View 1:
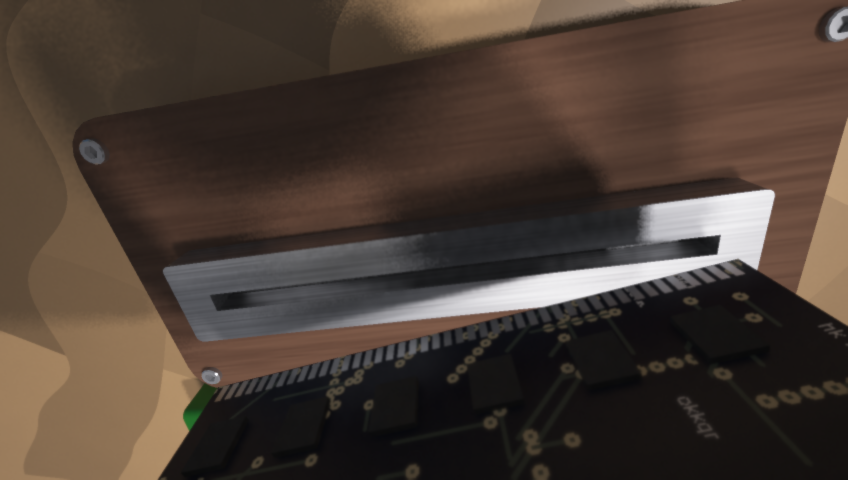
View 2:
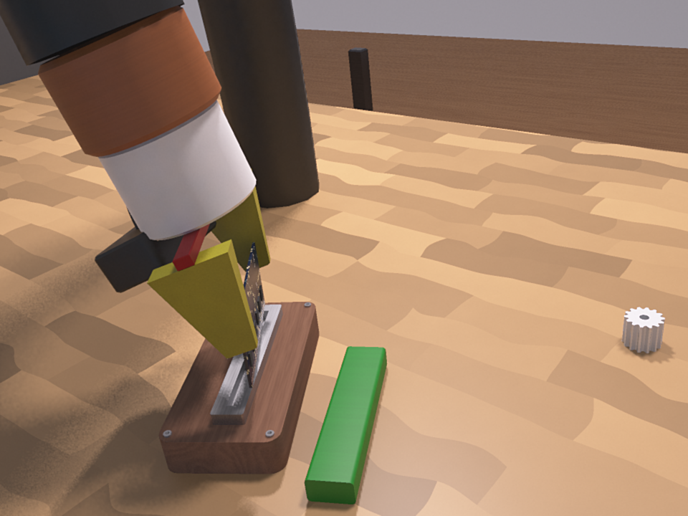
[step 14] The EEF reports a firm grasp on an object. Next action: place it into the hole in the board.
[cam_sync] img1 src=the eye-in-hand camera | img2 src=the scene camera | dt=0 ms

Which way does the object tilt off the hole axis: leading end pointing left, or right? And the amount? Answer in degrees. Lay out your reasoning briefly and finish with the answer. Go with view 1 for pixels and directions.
Leading end at (454,331)
20 mm back along its center line: (465,436)
If it were straight, that would be at (458,437)
The difference has a component of 6.6 px right
At about 8.23 px/mm, that's 6.6 / 8.23 = 0.8 mm
Its tail end leans asin(0.8 / 20) = 2° that way, so its leading end points left
Answer: Left, 2 deg
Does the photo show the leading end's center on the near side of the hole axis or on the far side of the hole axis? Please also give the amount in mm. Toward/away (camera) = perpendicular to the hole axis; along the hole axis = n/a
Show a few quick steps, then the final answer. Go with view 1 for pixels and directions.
View 1: leading end at (454,331), hole at (447,276)
View 2: leading end at (258,341), hole at (249,353)
Let g be the gap along the axis, d the offset away from view 1's camera, and s the offset to the right in view 1
s ≈ 1.0 mm
In view 1 it looks 9.4 mm out along the axis: 0.51 g + 0.86 d - 0.01 s = 9.4
In view 2 it looks 5.6 mm out along the axis: 0.83 g - 0.24 d + 0.5 s = 5.6
Solving: g = 7.9 mm, d = 6.2 mm
Answer: Far side, 6.2 mm
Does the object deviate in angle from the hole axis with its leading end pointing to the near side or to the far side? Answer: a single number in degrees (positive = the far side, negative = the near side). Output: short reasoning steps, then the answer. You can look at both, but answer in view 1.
Leading end at (454,331)
20 mm back along its center line: (465,436)
If it were straight, that would be at (458,437)
The difference has a component of 0.5 px to the near side
At about 5.62 px/mm, that's 0.5 / 5.62 = 0.1 mm
Its tail end leans asin(0.1 / 20) = 0° that way
Answer: 0
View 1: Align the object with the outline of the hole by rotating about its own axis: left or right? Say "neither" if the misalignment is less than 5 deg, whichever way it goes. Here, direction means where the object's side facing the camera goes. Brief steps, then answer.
Across its leading end, its midline runs from (231,386) to (721,266)
Matched to the hole, that would run from (216,361) to (718,298)
So it's rolled about 8° left
Answer: Right
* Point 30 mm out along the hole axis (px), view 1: (449,414)
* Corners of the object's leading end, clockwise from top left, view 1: (229,383), (721,261), (721,270), (233,389)
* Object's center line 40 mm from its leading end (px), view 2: (247,280)
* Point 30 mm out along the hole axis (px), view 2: (240,310)
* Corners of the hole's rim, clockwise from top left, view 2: (263,310), (268,310), (233,405), (226,405)
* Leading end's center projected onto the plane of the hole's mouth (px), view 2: (260,353)
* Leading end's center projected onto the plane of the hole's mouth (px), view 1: (453,304)
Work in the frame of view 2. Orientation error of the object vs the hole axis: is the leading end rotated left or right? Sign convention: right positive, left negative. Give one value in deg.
-1
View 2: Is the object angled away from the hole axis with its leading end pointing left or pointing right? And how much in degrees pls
Left, 1 deg
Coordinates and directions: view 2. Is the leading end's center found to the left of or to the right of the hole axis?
Right
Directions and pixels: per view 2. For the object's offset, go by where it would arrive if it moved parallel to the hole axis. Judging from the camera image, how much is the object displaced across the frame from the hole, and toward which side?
6.1 mm toward the right
